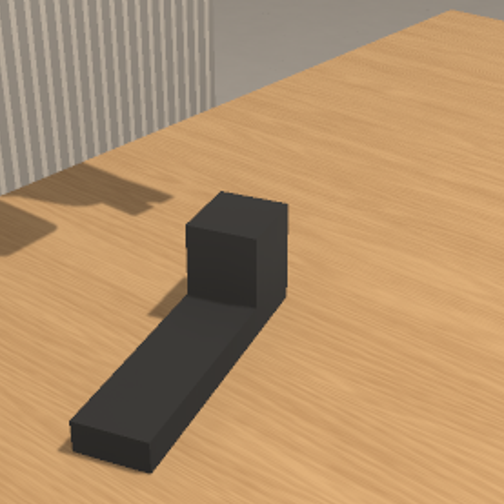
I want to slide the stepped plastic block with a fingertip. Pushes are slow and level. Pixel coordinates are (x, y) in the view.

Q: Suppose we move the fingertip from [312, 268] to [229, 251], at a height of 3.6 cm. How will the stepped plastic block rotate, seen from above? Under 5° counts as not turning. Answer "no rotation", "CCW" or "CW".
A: CCW
